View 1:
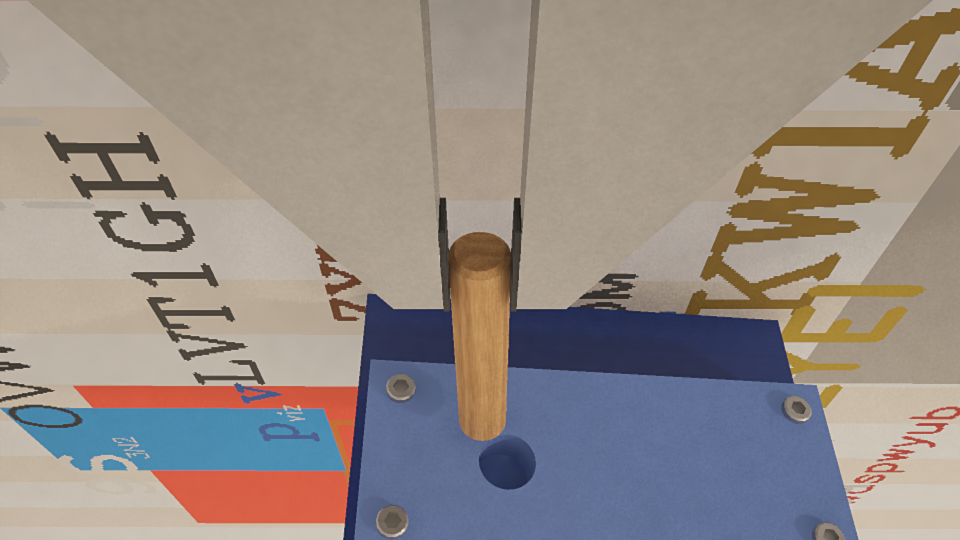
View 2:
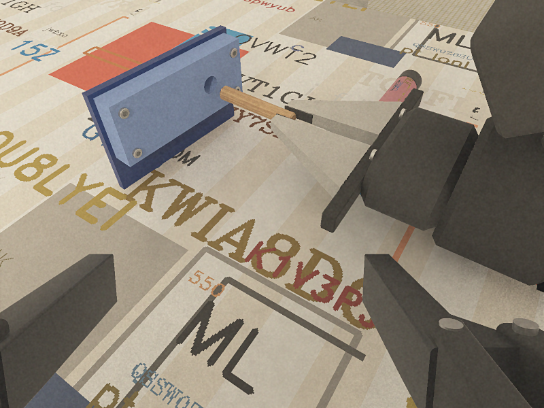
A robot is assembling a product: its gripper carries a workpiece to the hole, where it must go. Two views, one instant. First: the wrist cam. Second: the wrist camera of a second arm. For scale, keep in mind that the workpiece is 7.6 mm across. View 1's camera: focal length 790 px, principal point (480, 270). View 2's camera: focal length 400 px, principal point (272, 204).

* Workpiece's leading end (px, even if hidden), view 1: (482, 421)
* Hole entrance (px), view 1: (507, 461)
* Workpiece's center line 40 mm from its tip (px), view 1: (479, 268)
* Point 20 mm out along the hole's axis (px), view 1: (528, 408)
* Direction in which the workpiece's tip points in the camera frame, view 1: [0.01, 0.62, 0.78]
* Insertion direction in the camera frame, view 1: [-0.12, 0.57, 0.81]
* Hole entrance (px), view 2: (210, 84)
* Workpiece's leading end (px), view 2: (223, 92)
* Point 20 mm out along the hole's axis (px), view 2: (238, 98)
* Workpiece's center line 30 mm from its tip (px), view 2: (270, 111)
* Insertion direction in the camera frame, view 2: [-0.77, -0.46, 0.43]
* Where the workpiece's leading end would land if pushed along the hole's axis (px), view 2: (217, 89)
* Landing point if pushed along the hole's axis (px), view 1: (479, 431)
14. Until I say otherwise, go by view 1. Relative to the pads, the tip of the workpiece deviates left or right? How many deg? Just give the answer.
Right, 1°
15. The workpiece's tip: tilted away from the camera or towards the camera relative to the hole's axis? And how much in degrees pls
Towards, 1°
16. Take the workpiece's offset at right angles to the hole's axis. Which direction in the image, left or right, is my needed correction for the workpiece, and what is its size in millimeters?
Right, 5.9 mm
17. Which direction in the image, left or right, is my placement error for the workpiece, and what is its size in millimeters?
Left, 5.9 mm
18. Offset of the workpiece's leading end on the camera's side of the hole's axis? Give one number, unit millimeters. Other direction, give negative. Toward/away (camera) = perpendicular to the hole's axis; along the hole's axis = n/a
-3.3
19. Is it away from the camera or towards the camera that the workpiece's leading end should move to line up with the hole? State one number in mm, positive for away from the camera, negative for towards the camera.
-3.3
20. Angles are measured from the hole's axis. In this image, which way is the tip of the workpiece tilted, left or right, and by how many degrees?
Right, 8 degrees
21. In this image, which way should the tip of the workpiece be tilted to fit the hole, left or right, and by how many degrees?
Left, 8 degrees
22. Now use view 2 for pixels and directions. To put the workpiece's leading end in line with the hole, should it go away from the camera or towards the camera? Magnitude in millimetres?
Towards, 6.7 mm
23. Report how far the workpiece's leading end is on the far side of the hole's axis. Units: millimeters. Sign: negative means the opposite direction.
6.7
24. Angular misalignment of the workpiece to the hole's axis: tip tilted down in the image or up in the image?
Down
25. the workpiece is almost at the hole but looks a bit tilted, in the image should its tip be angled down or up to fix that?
its tip should be angled up.
